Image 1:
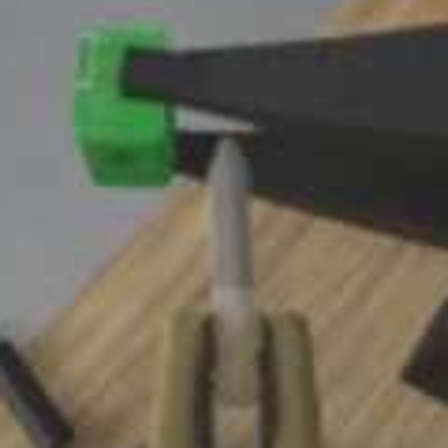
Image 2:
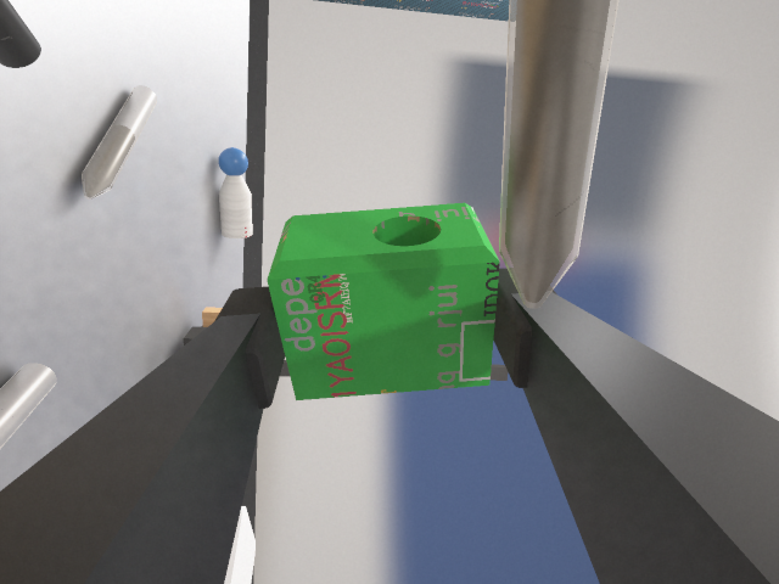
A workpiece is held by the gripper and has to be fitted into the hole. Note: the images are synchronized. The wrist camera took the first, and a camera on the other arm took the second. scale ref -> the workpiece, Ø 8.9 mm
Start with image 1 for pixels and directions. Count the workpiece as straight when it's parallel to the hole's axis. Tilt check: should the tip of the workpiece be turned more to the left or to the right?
right

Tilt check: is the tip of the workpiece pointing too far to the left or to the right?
left

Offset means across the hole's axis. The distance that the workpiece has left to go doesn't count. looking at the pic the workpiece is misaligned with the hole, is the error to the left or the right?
to the right

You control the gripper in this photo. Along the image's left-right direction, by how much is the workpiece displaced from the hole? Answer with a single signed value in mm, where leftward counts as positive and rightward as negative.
-23.0 mm

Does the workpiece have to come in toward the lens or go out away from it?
out

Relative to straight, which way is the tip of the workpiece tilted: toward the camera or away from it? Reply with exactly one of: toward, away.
toward

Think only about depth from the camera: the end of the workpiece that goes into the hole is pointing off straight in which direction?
Toward the camera

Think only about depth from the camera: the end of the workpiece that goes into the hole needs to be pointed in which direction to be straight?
Away from the camera
